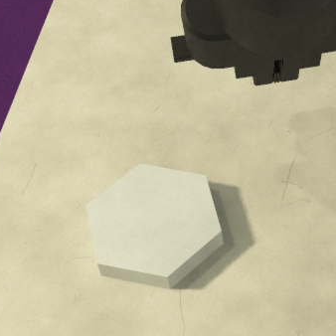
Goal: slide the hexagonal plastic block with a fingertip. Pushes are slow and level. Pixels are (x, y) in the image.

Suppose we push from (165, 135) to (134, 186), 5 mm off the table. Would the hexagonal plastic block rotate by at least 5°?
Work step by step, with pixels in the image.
In the image, it goes mostly down.
The center of mass is at (154, 224).
The push's line passes left of the center of mass.
Pushing down, left of the center of mass, turns it counterclockwise.
Answer: Yes
